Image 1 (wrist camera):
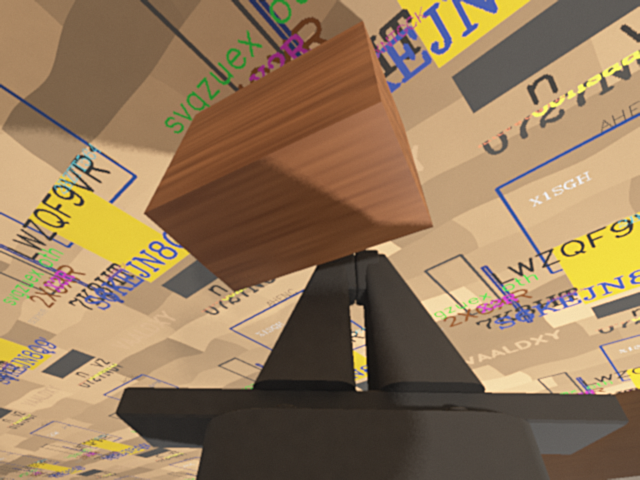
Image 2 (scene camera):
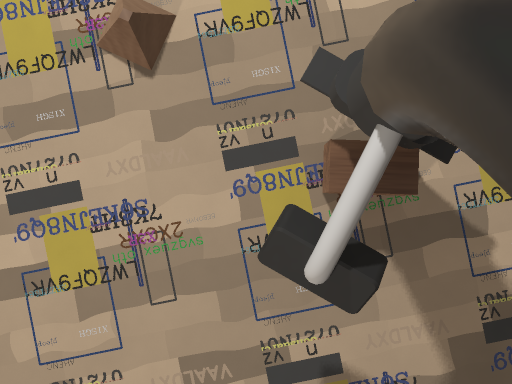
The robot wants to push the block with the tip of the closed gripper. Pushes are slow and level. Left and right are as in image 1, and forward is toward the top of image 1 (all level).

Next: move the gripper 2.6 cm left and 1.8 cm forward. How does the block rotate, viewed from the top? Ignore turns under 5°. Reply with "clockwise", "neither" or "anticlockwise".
clockwise
